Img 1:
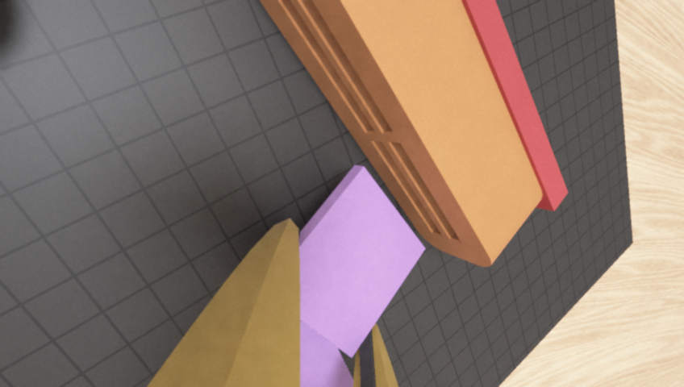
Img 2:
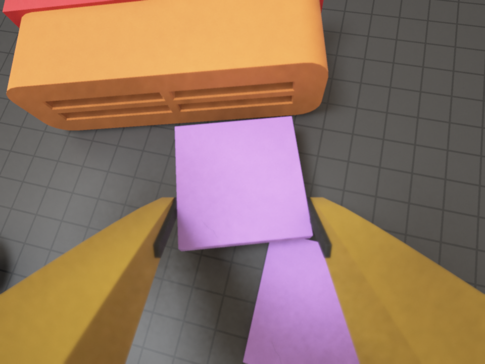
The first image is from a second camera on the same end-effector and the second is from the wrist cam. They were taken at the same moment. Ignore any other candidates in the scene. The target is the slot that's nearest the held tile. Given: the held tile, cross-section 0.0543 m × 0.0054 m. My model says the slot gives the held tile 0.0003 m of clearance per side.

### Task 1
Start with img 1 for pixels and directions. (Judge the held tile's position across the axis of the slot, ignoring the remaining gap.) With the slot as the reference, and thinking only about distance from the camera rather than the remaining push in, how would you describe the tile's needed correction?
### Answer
Further from the camera
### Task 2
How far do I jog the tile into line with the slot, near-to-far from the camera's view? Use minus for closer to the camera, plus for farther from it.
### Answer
+1.2 mm
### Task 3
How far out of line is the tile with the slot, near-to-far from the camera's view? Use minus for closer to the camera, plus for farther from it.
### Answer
-1.2 mm
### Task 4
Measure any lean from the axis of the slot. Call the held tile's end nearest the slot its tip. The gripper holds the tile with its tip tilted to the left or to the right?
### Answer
The tip is tilted to the left.
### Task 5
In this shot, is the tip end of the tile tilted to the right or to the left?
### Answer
It's tilted to the left.
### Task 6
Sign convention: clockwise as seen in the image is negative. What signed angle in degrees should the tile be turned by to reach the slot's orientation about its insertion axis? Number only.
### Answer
5
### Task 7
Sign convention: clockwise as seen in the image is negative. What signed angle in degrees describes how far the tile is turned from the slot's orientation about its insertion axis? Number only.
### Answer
-5
